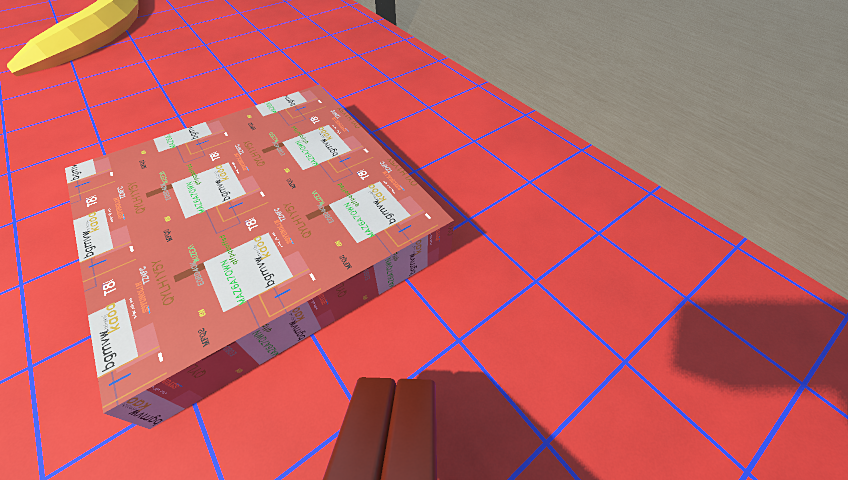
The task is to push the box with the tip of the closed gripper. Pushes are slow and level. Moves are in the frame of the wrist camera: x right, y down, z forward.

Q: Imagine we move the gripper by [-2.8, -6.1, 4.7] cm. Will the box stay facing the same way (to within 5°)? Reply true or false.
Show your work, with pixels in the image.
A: The push goes from [396, 402] to [344, 227].
In the image, it goes mostly up.
The center of mass is at [257, 210]. Projected to the push's height, it's at [252, 199].
The push's line passes right of the center of mass.
Pushing up, right of the center of mass, turns it counterclockwise.
Answer: false

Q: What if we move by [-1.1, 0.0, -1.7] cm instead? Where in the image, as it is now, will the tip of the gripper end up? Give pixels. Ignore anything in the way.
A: [355, 427]

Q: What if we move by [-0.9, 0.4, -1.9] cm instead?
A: [360, 444]
